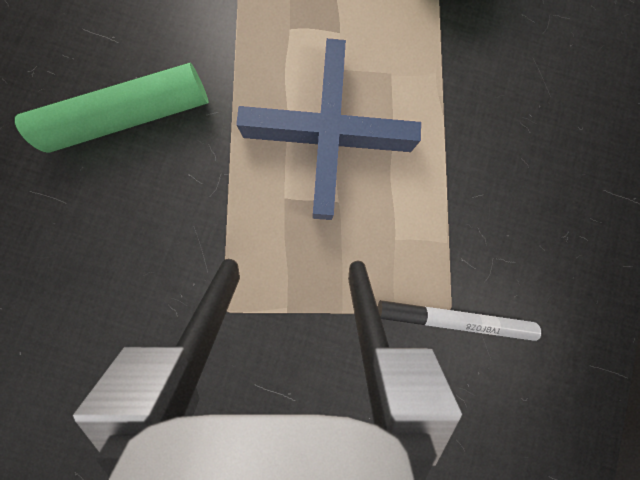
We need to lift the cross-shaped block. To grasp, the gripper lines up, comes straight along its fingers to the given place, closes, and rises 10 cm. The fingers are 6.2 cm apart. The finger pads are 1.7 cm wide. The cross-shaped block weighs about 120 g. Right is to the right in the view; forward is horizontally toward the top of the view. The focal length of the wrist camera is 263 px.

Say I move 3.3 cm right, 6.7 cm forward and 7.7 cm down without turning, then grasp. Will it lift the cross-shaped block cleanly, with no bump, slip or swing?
Yes.

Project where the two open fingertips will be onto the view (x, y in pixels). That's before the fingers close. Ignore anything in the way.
(303, 192) and (372, 194)
